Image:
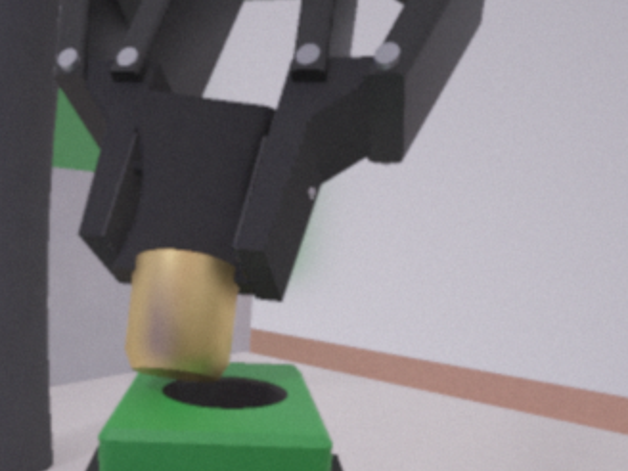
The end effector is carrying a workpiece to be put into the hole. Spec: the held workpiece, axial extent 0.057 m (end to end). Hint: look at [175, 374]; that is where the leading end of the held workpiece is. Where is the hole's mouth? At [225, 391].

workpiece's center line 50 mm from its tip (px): [201, 143]
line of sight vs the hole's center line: 75°
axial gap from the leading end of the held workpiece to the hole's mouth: 3.6 mm
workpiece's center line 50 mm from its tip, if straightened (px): [176, 110]
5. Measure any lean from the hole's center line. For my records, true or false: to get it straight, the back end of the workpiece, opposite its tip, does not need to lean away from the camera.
True
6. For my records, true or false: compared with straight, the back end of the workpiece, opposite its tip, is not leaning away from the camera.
False
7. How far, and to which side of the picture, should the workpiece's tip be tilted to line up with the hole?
5° to the right
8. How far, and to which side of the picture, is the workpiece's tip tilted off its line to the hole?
5° to the left
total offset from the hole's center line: 10.9 mm
